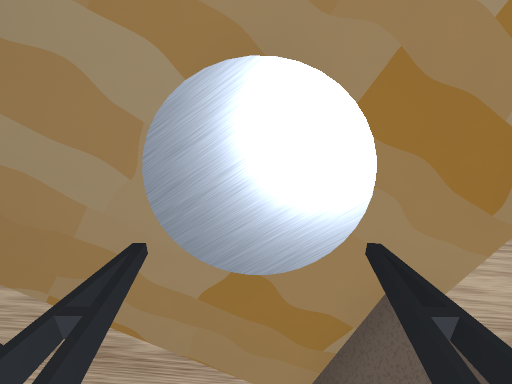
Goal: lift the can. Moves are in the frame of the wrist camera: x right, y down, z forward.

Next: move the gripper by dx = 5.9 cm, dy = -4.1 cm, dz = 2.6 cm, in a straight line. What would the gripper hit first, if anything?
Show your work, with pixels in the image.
Path of the gripper's tip: (256, 248) to (400, 137)
Height above the table: 12.2 cm to 8.1 cm
After 1.0 cm, a finger hits the can at (168, 233).
Answer: The can
